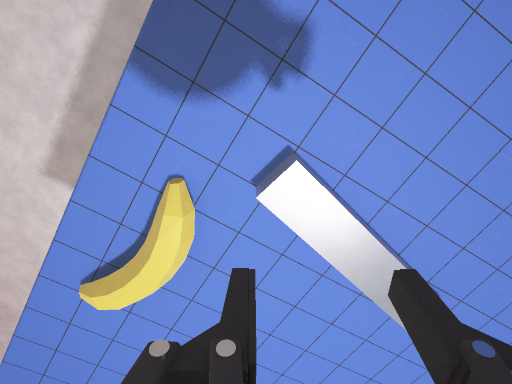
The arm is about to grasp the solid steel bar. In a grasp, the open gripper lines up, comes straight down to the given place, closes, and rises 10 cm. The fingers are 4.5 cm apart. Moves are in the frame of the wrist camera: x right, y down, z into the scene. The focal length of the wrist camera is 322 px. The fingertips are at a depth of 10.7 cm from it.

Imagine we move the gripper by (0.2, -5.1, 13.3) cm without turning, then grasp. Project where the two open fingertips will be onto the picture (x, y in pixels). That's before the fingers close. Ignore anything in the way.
(258, 162) and (318, 163)

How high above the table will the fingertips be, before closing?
0.6 cm

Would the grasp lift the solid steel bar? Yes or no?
No

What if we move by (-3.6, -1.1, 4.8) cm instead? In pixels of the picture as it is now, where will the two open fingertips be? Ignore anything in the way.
(180, 230) and (273, 230)

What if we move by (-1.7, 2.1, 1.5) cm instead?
(210, 326) and (328, 327)

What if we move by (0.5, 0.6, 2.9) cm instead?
(267, 275) and (373, 276)
